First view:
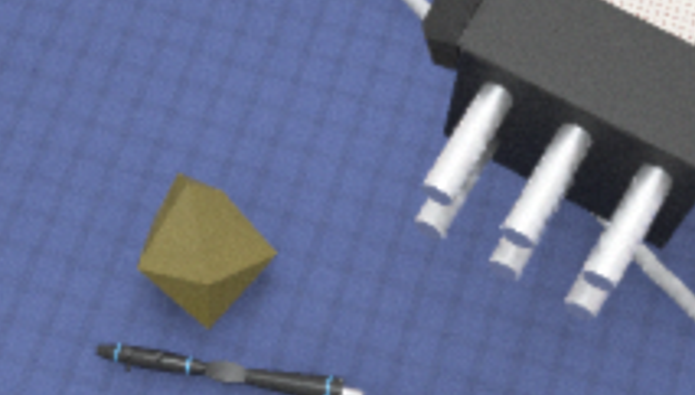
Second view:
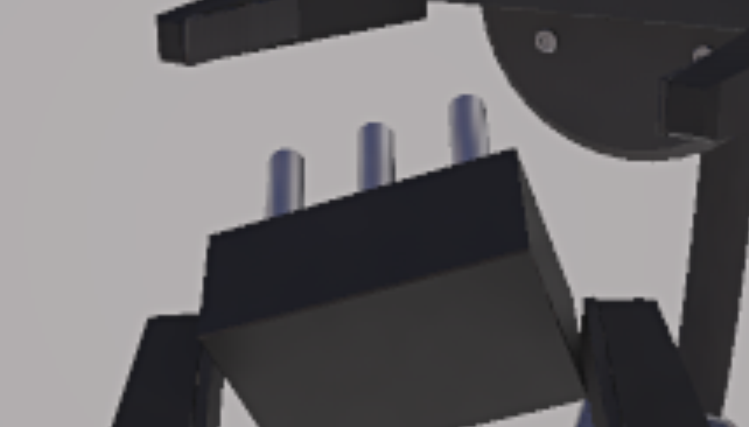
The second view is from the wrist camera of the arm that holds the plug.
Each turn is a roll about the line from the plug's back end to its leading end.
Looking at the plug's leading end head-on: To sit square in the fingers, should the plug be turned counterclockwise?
yes
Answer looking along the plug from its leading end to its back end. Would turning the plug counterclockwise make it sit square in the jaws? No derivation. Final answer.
yes
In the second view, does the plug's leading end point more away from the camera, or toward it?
away
